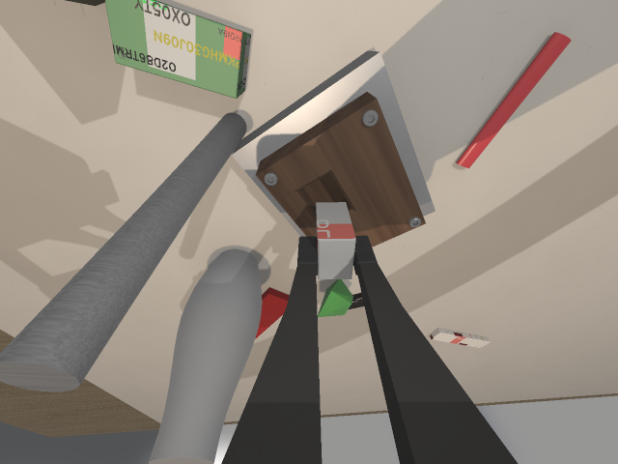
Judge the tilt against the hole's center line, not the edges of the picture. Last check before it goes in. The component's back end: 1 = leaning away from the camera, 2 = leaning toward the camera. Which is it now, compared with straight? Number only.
2
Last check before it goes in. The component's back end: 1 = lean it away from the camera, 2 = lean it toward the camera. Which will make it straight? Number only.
1
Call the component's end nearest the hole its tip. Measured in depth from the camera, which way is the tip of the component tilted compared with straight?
Away from the camera
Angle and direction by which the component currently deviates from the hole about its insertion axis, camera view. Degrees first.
31° clockwise
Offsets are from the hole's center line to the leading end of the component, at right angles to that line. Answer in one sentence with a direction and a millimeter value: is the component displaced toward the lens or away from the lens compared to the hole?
It is displaced 4.2 mm away from the lens.
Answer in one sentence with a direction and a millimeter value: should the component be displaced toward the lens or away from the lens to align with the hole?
It should be displaced 4.2 mm toward the lens.
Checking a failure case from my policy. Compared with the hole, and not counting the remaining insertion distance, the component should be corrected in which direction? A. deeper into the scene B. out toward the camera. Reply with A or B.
B
